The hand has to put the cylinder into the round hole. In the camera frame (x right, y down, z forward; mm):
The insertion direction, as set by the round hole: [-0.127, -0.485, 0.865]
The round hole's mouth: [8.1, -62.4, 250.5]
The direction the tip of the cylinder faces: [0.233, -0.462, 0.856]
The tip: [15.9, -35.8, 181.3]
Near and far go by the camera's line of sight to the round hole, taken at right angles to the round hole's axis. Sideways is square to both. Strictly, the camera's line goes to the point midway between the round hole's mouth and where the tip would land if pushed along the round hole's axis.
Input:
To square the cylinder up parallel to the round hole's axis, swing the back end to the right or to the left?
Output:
Right
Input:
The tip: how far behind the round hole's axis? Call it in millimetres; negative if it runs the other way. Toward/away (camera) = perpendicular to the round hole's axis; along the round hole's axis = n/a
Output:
-9.9
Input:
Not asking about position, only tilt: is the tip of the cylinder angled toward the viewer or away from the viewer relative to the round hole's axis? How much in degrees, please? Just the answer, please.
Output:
Away, 12°
